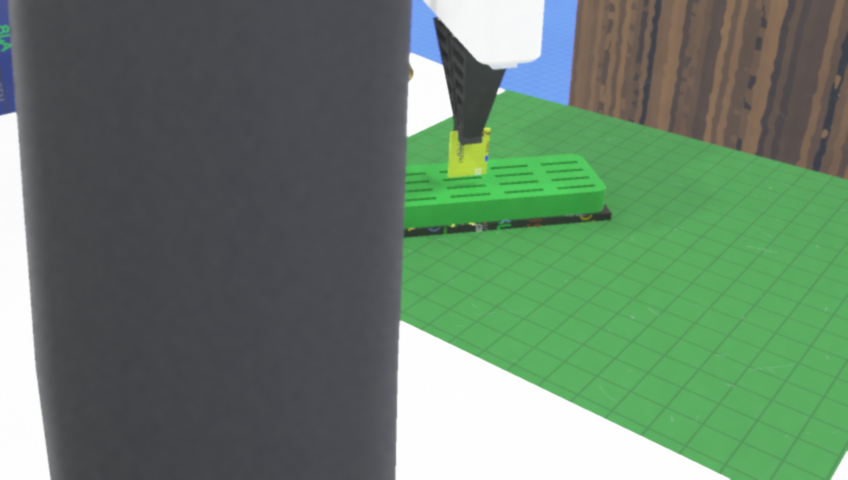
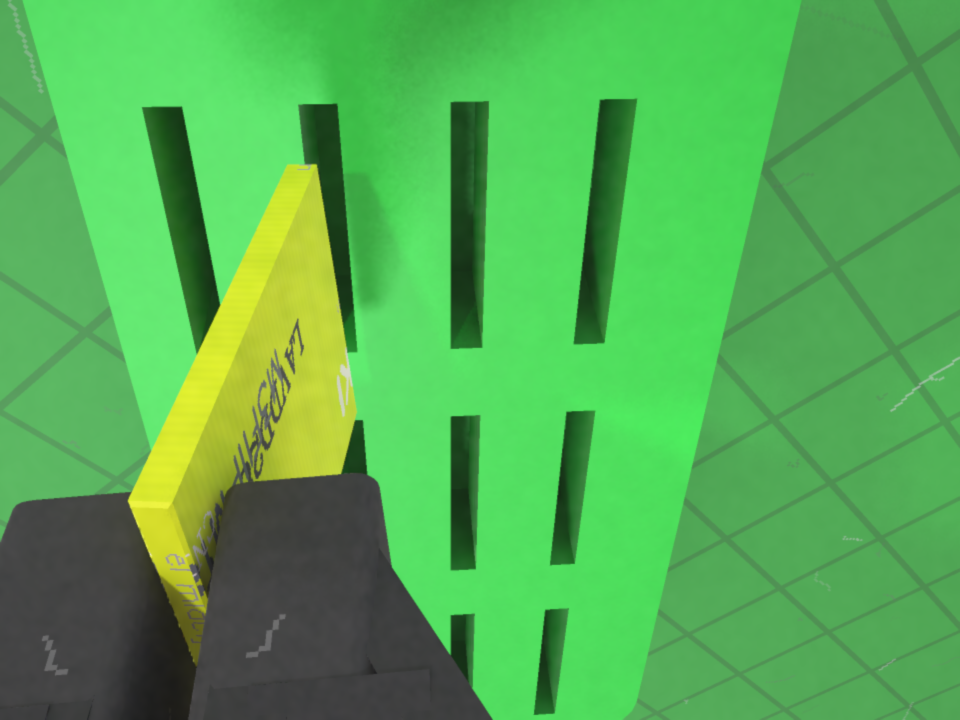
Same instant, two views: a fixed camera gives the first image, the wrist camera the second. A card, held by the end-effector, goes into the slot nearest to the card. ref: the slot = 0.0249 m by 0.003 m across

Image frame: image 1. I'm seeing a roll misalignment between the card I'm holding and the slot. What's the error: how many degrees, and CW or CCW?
3° CCW

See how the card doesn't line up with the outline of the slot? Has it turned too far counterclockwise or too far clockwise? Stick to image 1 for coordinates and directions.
counterclockwise

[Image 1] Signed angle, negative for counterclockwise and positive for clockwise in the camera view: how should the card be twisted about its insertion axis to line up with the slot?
3°

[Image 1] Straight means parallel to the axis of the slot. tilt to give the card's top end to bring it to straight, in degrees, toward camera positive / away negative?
-9°

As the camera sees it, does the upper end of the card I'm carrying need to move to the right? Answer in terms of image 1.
No
